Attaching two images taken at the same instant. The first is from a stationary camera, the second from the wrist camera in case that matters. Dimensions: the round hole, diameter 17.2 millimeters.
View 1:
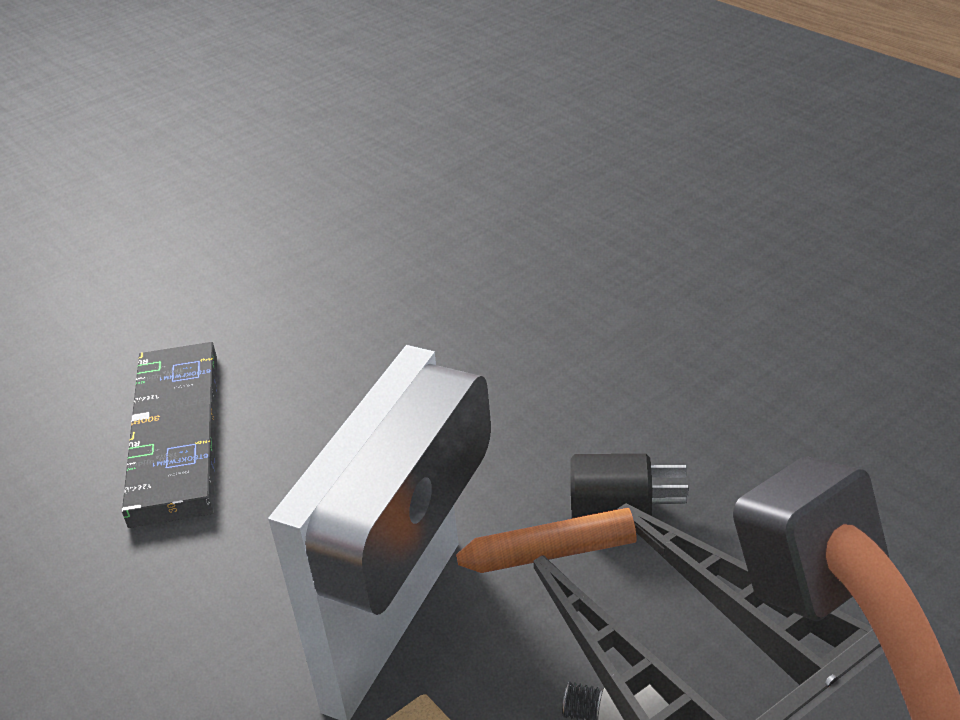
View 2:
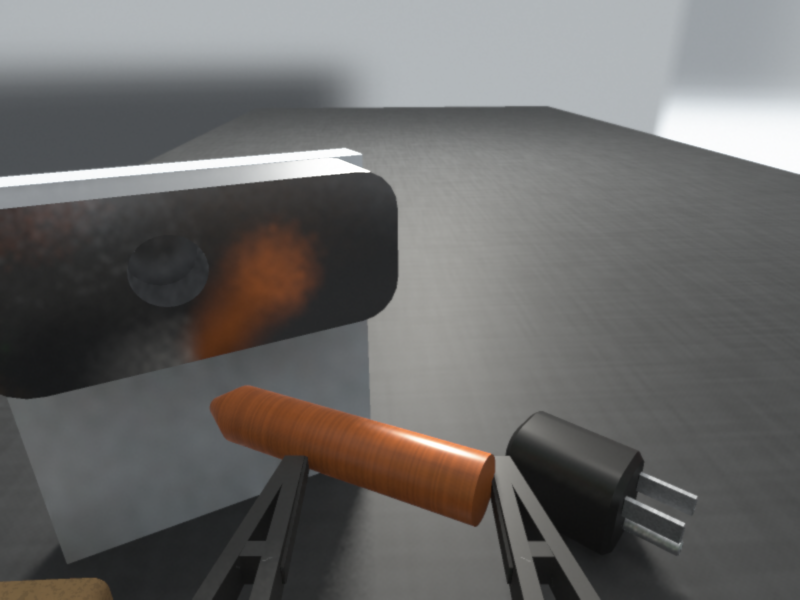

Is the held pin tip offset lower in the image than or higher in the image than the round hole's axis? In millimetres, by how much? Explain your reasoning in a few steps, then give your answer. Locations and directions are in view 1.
Leading end at (457, 559), round hole at (420, 500)
Gap along the axis ≈ 9.7 mm
Pushed straight in, it lands at (434, 552)
Its miss has a component of 46.2 px down in the image
Scale that way ≈ 2.73 px/mm
Offset = 46.2 / 2.73 = 16.9 mm
Answer: lower, 16.9 mm

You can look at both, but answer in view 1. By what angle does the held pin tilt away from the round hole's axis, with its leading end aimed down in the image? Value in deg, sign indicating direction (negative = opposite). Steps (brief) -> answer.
Leading end at (457, 559)
50 mm back along its center line: (586, 534)
If it were straight, that would be at (581, 597)
The difference has a component of 62.8 px up in the image
At about 2.73 px/mm, that's 62.8 / 2.73 = 23.0 mm
Its tail end leans asin(23.0 / 50) = 27° that way, so its leading end points down in the image
Answer: +27

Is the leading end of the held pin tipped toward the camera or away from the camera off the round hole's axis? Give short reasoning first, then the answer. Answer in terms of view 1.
If it were straight, the held pin would be seen about 70° from end-on
It's seen about 90° from end-on
Its tail end leans 90 - 70 = 20° away from the camera, so its leading end points toward the camera
Answer: toward

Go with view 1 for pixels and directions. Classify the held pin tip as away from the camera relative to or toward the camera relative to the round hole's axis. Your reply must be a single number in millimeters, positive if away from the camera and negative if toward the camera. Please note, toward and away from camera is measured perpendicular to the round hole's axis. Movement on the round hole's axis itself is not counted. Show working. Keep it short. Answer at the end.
View 1: leading end at (457, 559), round hole at (420, 500)
View 2: leading end at (216, 405), round hole at (169, 271)
Let g be the gap along the axis, d the offset away from view 1's camera, and s the offset downward in view 1
s ≈ 16.9 mm
In view 1 it looks 19.4 mm out along the axis: 0.92 g + 0.39 d - 0.01 s = 19.4
In view 2 it looks 33.4 mm out along the axis: 0.34 g + 0.84 d + 0.43 s = 33.4
Solving: g = 9.8 mm, d = 27.2 mm
Answer: +27.2
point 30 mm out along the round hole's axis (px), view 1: (496, 522)
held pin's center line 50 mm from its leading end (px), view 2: (400, 463)
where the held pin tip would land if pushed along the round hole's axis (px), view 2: (207, 385)
